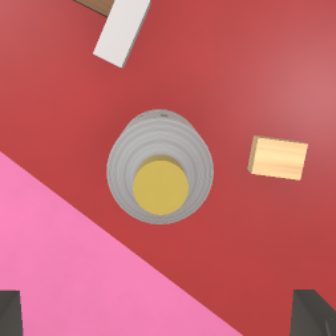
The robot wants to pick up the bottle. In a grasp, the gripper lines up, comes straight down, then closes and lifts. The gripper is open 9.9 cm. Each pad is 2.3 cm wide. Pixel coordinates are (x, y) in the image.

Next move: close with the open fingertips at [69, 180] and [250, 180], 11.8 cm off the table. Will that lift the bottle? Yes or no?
Yes
